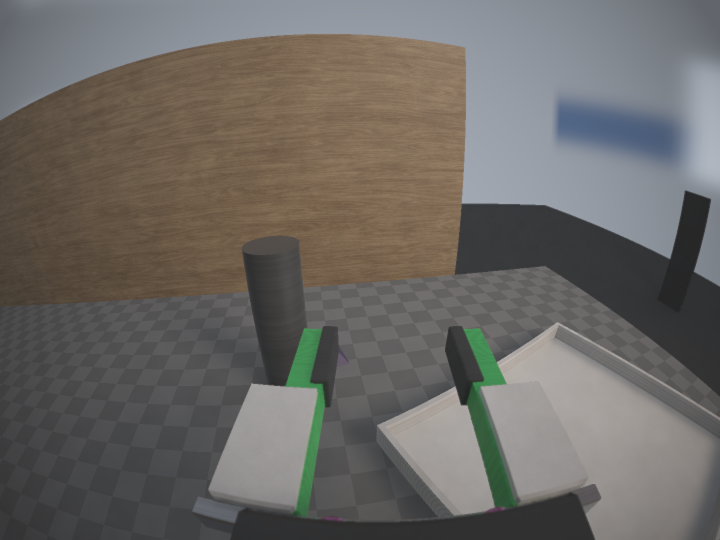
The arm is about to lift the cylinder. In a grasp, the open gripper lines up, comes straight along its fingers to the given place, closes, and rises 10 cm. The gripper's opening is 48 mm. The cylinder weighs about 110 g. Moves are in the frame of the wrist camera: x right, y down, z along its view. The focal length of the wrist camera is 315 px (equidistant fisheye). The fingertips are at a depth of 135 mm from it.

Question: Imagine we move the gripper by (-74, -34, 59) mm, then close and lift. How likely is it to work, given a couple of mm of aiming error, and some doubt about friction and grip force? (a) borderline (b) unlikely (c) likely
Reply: c

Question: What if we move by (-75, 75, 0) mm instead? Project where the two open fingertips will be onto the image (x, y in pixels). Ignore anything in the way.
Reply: (206, 461) and (289, 476)

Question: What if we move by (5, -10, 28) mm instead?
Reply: (351, 309) and (441, 309)

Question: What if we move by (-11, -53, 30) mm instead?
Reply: (322, 228) and (412, 228)

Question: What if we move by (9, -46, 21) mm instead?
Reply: (359, 239) and (453, 240)

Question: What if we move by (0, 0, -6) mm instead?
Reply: (337, 342) and (450, 341)

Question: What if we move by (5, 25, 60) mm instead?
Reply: (353, 356) and (428, 356)
